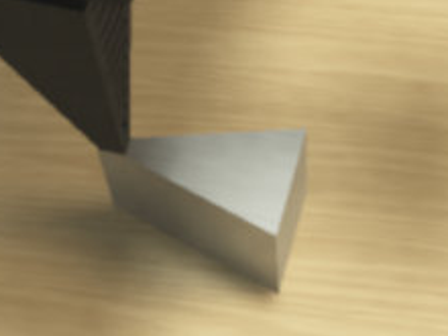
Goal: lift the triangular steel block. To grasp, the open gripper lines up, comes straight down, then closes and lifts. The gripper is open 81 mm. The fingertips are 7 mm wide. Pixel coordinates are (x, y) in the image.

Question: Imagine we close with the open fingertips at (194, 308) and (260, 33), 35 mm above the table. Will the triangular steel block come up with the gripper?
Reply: No.
